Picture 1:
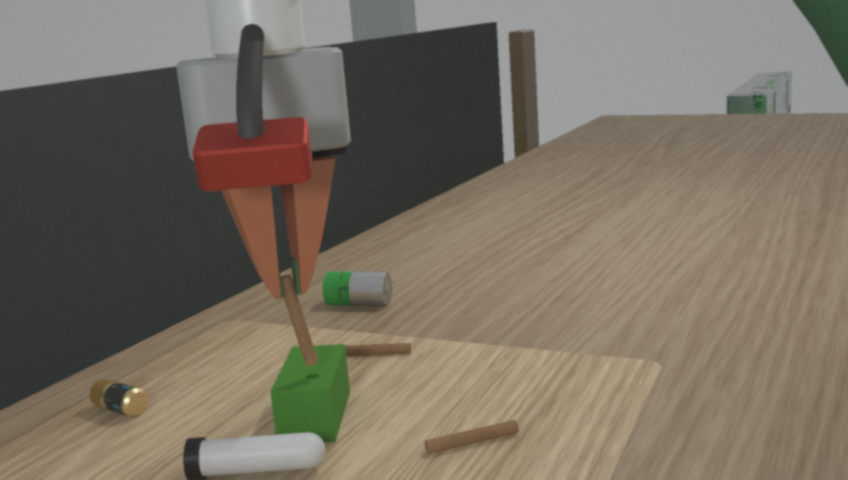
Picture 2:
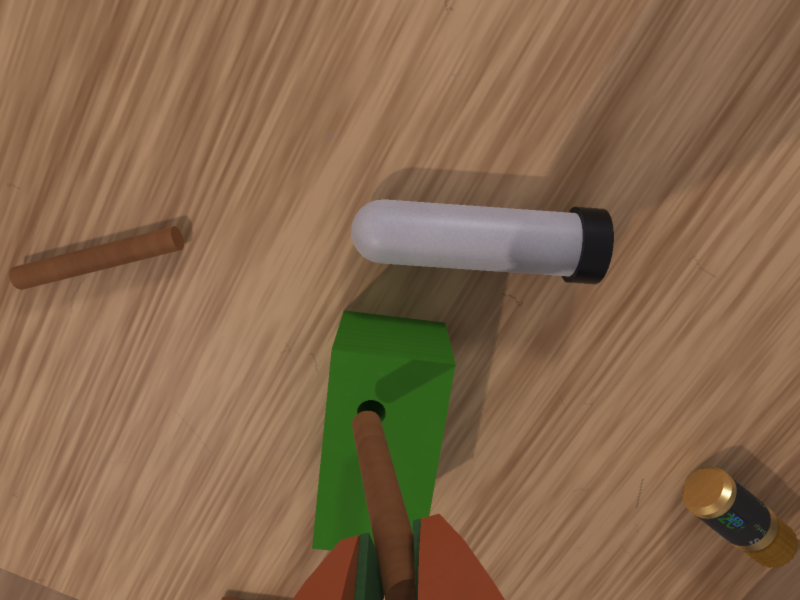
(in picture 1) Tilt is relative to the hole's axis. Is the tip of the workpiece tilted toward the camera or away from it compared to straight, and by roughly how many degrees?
Toward the camera, 3°

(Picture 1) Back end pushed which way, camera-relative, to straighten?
Toward the camera.

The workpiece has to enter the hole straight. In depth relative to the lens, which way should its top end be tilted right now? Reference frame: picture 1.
Toward the lens

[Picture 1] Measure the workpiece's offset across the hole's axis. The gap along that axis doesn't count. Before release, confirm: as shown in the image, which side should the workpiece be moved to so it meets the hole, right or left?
Left

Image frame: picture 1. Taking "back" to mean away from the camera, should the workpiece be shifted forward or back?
back

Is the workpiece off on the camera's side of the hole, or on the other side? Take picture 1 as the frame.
the camera's side

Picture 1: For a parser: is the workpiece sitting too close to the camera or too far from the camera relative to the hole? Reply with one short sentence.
It is too close to the camera.

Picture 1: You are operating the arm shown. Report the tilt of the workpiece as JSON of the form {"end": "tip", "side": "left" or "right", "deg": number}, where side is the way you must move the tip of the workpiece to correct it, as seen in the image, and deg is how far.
{"end": "tip", "side": "left", "deg": 11}

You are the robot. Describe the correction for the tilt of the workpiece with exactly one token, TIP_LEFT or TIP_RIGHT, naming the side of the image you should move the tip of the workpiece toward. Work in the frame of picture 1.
TIP_LEFT

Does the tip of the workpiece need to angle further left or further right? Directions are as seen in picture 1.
Further left
